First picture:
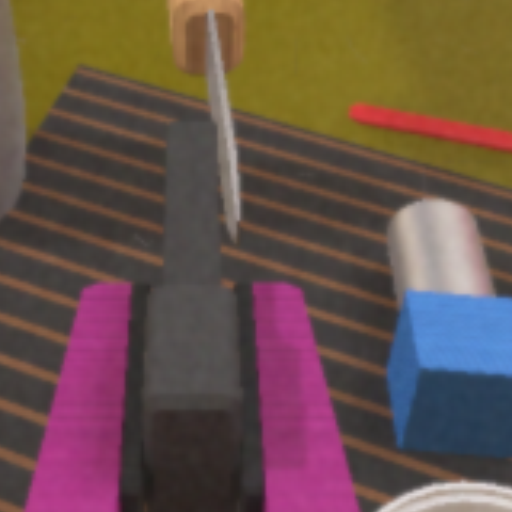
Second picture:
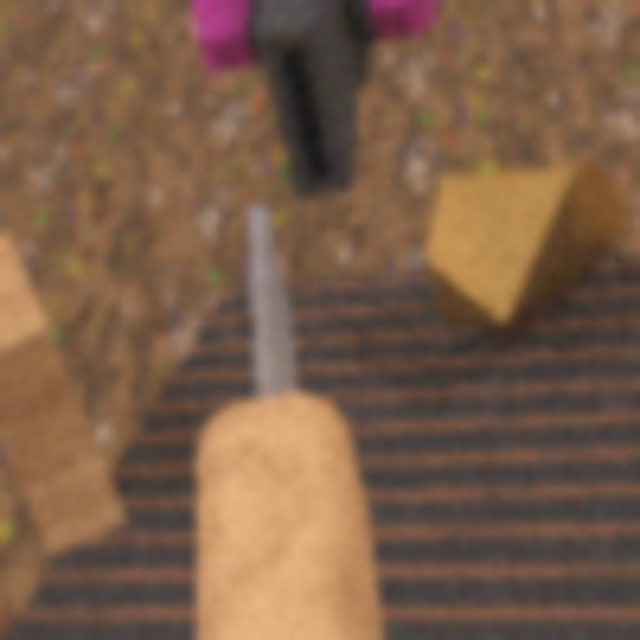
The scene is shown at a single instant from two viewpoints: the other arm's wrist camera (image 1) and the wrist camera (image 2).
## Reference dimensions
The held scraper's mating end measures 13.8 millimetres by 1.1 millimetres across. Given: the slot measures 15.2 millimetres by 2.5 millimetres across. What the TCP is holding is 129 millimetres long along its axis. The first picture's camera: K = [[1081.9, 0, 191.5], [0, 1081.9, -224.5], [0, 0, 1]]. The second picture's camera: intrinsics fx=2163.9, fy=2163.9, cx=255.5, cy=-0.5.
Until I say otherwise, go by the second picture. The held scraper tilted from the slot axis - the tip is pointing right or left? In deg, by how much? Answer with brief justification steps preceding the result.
Tip at (268, 228)
50 mm back along its center line: (286, 532)
If it were straight, that would be at (240, 541)
The difference has a component of 46.0 px right
At about 12.45 px/mm, that's 46.0 / 12.45 = 3.7 mm
Its tail end leans asin(3.7 / 50) = 4° that way, so its tip points left
So: Left, 4 degrees

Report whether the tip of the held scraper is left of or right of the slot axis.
Left

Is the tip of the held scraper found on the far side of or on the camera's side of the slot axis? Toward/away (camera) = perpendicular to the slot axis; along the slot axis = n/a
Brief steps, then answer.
The second picture: tip at (268, 228), slot at (306, 115)
The first picture: tip at (238, 233), slot at (191, 177)
Let g be the gap along the axis, d the offset away from the second picture's camera, and s the offset to the right in the second picture
s ≈ -2.8 mm
In the second picture it looks 11.7 mm out along the axis: 0.46 g + 0.89 d + 0.01 s = 11.7
In the first picture it looks -7.1 mm out along the axis: 0.69 g - 0.69 d - 0.2 s = -7.1
Solving: g = 1.4 mm, d = 12.5 mm
So: Far side

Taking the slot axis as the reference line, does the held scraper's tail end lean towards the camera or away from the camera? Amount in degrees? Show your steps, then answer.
Tip at (268, 228)
50 mm back along its center line: (286, 532)
If it were straight, that would be at (240, 541)
The difference has a component of 11.9 px towards the camera
At about 10.09 px/mm, that's 11.9 / 10.09 = 1.2 mm
Its tail end leans asin(1.2 / 50) = 1° that way, so its tip points away from the camera
So: Towards, 1 degree
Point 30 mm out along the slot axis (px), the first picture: (191, 35)
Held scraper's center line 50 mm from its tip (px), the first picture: (205, 12)
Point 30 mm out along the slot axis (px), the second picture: (295, 272)
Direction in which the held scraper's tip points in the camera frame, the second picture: [-0.02, -0.39, 0.92]
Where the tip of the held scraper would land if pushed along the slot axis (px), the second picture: (269, 221)
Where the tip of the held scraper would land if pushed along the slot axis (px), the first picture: (238, 241)
